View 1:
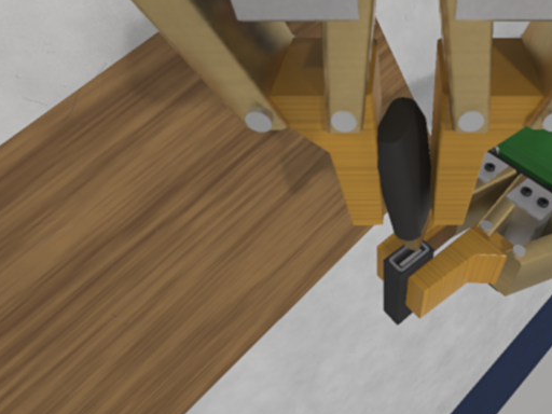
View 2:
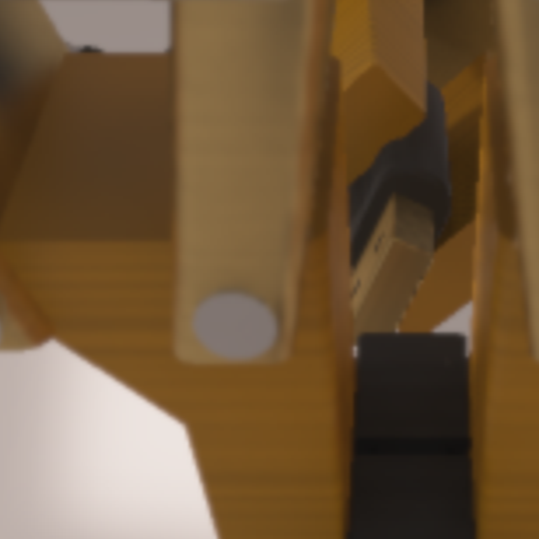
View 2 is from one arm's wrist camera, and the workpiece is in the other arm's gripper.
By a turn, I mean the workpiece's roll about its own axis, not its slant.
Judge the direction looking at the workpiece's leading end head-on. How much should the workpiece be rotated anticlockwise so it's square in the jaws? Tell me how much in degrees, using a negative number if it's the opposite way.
-21
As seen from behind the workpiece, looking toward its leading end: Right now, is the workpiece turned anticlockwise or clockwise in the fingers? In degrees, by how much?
clockwise, 21 degrees
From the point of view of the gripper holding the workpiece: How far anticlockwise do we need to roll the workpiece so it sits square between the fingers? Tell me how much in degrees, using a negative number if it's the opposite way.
21
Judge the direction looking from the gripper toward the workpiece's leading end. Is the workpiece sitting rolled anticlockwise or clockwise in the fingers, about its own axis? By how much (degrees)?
clockwise, 21 degrees
